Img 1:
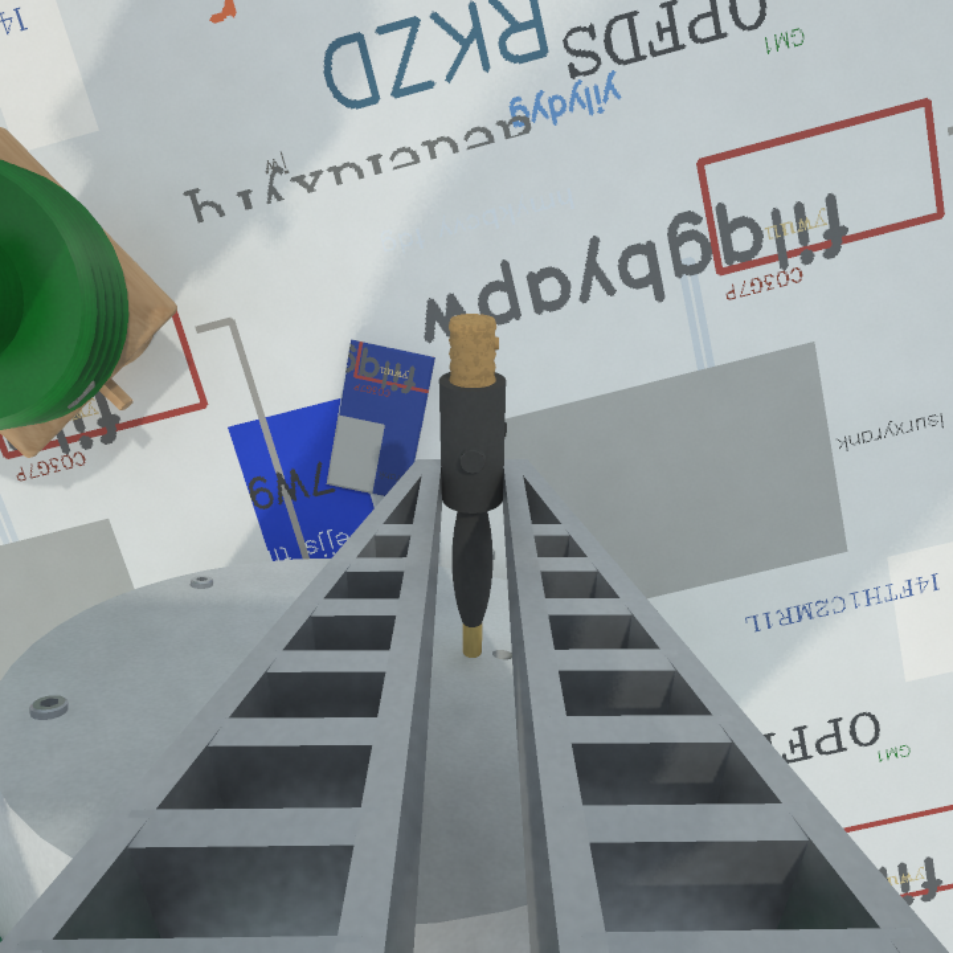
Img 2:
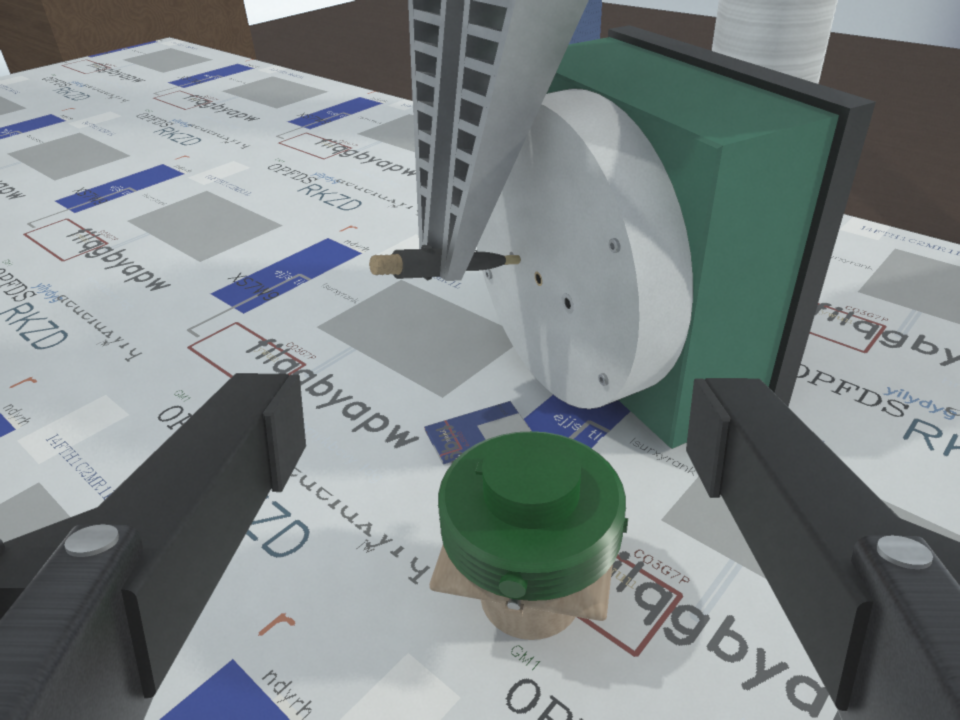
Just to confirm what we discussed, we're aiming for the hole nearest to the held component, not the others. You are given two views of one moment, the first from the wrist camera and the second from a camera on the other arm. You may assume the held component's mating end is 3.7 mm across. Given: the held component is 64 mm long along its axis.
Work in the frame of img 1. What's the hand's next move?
Swing the held component's tail end 5° to the right and 17° away from the viewer, pivoting on its leading end. Shift the held component 5.9 mm to the right and 2.0 mm away from the viewer. Then slide it straight in.
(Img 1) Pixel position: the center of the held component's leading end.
[472, 651]
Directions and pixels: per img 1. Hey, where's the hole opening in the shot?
[502, 654]
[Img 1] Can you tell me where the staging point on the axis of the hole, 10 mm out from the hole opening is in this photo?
[509, 606]
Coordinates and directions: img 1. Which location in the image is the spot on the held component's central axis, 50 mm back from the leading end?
[472, 410]
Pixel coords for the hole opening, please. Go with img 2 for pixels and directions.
[512, 256]
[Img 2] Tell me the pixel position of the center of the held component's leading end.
[518, 259]
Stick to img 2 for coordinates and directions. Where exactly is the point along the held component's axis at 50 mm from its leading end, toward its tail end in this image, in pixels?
[409, 263]
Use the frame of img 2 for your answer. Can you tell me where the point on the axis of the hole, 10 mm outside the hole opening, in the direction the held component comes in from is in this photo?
[490, 262]
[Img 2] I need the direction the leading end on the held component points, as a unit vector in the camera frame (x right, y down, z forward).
[0.80, -0.11, 0.58]
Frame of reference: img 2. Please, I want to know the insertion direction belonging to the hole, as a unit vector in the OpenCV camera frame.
[0.88, -0.31, 0.35]
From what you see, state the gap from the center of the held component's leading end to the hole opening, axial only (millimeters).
0.7 mm
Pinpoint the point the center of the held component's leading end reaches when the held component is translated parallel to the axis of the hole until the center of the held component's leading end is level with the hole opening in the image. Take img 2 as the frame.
[519, 259]
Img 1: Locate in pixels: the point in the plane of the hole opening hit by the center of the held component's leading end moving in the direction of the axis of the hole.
[471, 655]
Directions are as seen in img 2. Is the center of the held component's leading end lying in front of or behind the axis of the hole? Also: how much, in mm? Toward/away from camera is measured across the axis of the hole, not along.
in front, 6.0 mm
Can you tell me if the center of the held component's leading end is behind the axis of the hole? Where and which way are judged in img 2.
no
